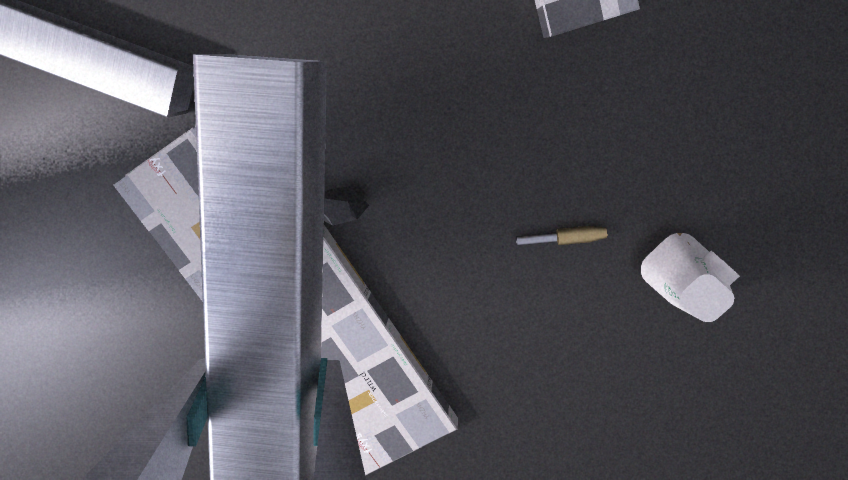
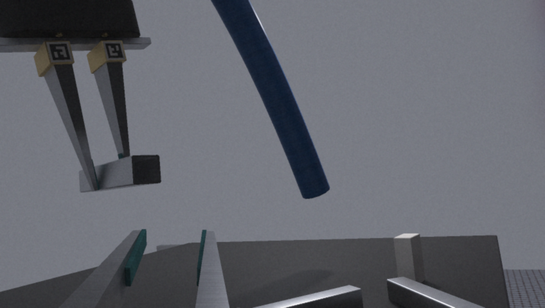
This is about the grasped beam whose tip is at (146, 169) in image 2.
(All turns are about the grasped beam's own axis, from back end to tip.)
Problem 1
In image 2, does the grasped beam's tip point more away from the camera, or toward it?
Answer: toward
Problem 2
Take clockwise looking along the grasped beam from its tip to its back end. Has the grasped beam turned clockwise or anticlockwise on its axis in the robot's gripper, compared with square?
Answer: clockwise
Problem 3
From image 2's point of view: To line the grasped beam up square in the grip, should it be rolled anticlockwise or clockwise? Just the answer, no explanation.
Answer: anticlockwise
